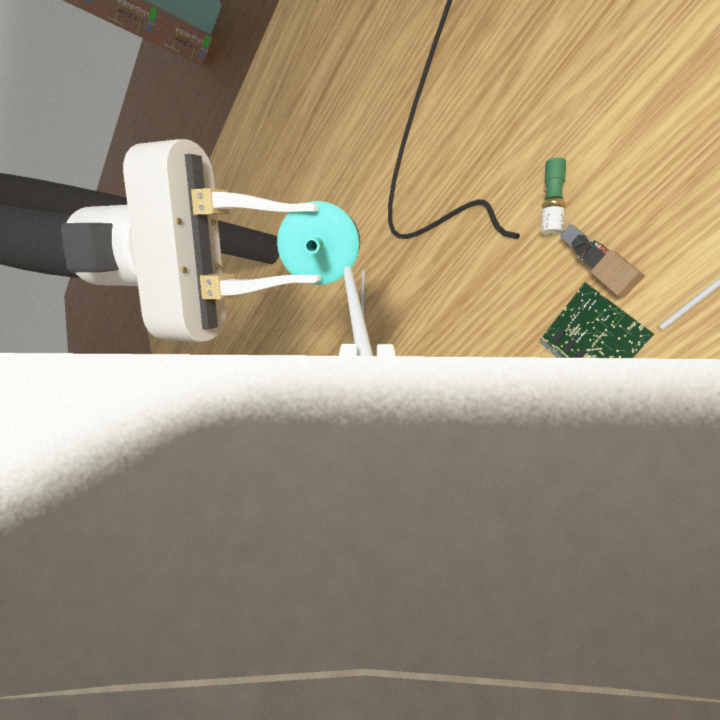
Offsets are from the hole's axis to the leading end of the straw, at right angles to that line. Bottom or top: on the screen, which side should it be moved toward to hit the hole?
top

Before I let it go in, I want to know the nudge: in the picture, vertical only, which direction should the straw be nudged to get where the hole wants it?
Up

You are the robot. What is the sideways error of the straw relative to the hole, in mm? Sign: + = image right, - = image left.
+23.4 mm

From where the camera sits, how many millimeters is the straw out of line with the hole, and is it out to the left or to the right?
23.4 mm, to the right

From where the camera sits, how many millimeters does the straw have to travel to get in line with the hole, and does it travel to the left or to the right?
23.4 mm, to the left

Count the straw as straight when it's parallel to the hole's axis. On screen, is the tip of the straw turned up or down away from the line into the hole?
up

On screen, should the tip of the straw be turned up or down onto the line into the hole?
down

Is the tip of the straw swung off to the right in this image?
No.

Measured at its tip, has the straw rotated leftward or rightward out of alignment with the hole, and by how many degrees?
Leftward, 4°

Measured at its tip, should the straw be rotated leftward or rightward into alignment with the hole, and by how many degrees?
Rightward, 4°
